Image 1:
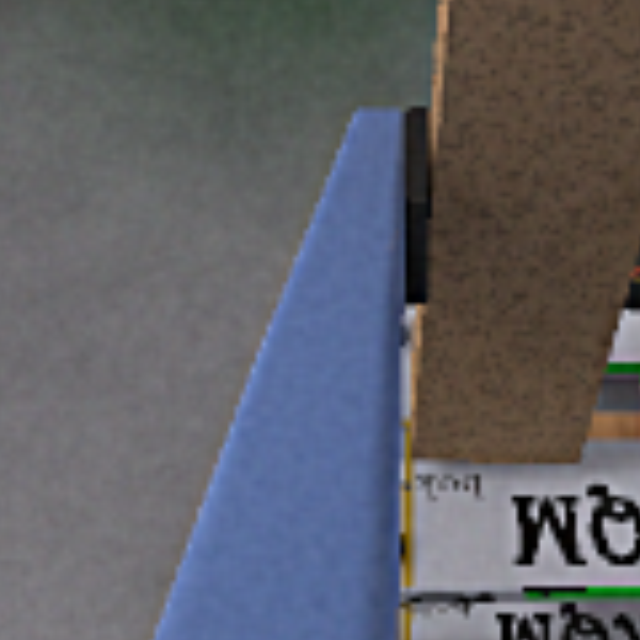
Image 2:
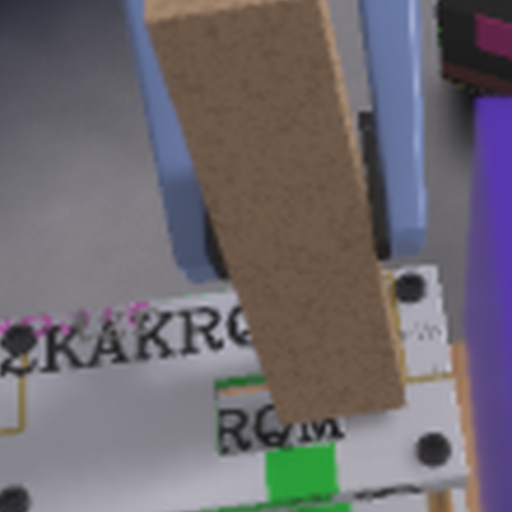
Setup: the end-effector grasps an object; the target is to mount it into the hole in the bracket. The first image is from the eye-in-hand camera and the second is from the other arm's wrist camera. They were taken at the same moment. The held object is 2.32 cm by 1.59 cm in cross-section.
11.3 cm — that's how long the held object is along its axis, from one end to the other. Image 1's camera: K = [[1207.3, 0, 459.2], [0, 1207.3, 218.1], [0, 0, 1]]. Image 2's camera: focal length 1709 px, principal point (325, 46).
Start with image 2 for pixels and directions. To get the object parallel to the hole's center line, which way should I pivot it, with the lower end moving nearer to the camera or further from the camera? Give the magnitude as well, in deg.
1° nearer
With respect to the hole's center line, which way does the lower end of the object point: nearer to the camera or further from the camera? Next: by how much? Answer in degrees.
1° further
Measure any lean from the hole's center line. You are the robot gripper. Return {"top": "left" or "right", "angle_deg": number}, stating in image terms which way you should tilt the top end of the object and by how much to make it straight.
{"top": "right", "angle_deg": 2}
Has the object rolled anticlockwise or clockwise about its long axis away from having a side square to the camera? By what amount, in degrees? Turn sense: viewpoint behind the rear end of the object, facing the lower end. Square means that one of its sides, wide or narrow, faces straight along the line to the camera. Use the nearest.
8° clockwise
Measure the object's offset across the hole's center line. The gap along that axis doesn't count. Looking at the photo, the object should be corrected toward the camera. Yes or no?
Yes
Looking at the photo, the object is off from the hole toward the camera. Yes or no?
No
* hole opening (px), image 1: (572, 407)
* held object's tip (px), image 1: (492, 413)
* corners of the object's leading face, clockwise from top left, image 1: (410, 365), (569, 369), (578, 464), (410, 461)
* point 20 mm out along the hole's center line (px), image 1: (588, 326)
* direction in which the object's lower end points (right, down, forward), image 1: [-0.07, 0.67, 0.74]
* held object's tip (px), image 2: (339, 378)
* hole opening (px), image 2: (279, 410)
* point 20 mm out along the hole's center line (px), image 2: (265, 353)
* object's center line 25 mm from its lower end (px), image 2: (320, 307)
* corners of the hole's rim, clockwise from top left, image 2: (214, 380), (338, 364), (346, 441), (217, 457)
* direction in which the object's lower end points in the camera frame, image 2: [0.14, 0.64, 0.75]
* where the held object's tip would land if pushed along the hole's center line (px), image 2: (341, 387)
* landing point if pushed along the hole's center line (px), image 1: (491, 425)
